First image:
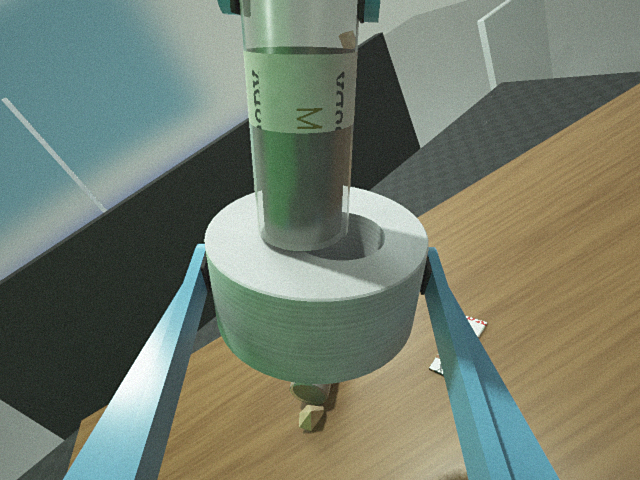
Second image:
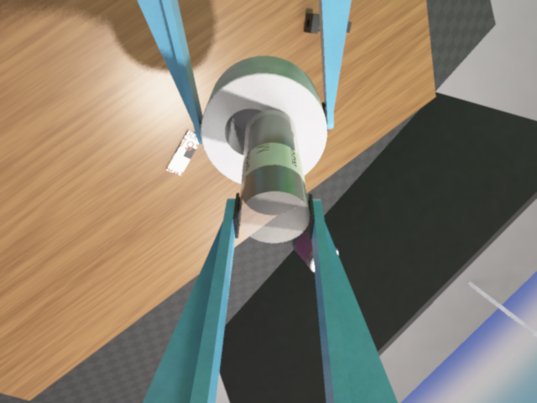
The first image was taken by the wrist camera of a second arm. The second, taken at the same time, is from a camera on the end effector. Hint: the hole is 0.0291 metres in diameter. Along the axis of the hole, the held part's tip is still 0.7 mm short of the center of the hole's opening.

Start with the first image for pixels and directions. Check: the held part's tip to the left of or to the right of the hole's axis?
left
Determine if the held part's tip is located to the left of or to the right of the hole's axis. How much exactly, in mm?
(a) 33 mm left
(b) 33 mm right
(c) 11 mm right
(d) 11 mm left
d
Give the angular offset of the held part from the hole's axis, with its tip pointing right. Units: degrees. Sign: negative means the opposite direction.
1
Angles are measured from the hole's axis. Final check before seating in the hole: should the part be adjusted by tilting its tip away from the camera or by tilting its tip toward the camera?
It should be adjusted by tilting its tip 2° away from the camera.
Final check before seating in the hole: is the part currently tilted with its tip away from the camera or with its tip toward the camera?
It is tilted with its tip 2° toward the camera.
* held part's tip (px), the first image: [303, 230]
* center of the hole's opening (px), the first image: [338, 233]
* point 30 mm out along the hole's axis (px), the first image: [343, 138]
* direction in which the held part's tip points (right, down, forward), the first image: [-0.01, 0.87, 0.50]
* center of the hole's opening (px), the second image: [251, 134]
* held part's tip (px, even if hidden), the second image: [271, 133]
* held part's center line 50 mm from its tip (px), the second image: [273, 190]
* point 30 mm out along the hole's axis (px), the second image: [248, 163]
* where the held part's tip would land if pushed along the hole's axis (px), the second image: [271, 132]
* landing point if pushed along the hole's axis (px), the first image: [303, 232]
